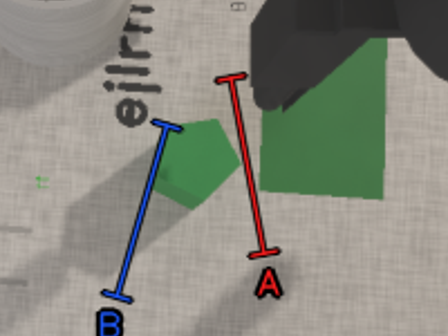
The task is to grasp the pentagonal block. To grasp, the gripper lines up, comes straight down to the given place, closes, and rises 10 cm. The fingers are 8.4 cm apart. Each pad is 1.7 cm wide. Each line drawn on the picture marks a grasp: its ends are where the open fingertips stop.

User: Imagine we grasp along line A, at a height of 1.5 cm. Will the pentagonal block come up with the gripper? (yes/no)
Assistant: no
